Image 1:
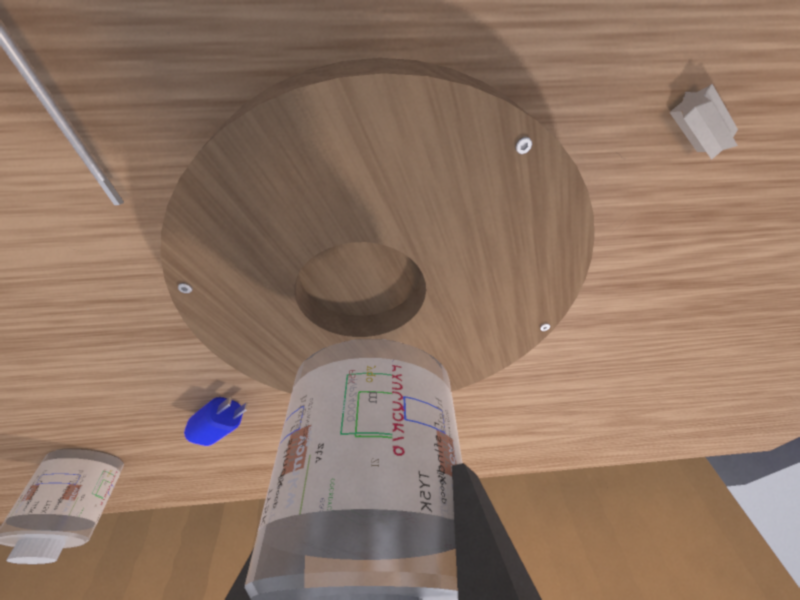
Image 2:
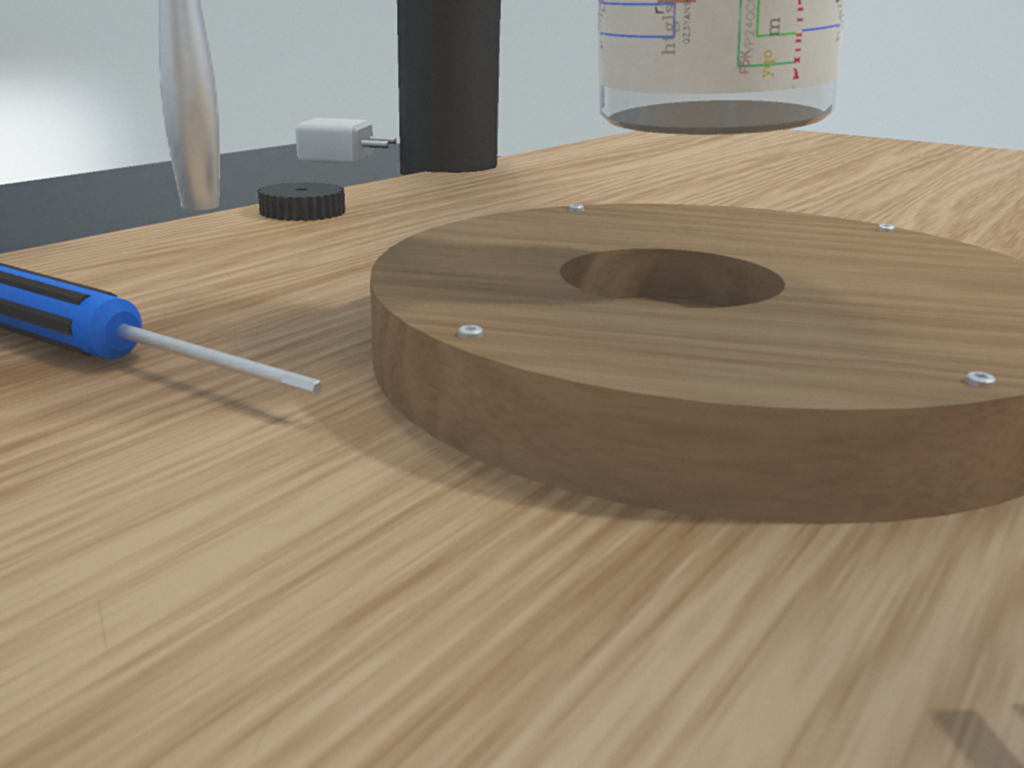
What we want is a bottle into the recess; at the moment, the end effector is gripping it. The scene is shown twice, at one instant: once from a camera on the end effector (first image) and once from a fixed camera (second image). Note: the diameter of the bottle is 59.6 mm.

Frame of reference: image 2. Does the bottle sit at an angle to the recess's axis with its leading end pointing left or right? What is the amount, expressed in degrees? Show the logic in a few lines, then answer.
Leading end at x=714, y=115
20 mm back along its center line: x=717, y=34
If it were straight, that would be at x=722, y=33
The difference has a component of 4.9 px left
At about 4.05 px/mm, that's 4.9 / 4.05 = 1.2 mm
Its back end leans asin(1.2 / 20) = 3° that way, so its leading end points right
Answer: Right, 3°
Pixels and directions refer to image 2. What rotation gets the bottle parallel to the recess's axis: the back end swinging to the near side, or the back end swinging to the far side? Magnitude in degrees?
Far side, 3°
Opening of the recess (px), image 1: x=361, y=296
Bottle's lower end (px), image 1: x=373, y=384
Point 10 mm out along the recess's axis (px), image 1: x=362, y=311
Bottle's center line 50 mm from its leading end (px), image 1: x=367, y=536
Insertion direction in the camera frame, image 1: [-0.08, -0.70, 0.71]
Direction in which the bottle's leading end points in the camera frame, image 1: [-0.01, -0.68, 0.73]
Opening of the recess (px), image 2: x=670, y=275
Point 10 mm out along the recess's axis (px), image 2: x=673, y=239
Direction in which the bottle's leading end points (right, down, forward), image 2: [0.05, 0.91, 0.41]
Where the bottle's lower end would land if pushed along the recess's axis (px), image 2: x=699, y=276
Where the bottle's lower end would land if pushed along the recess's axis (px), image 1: x=369, y=306
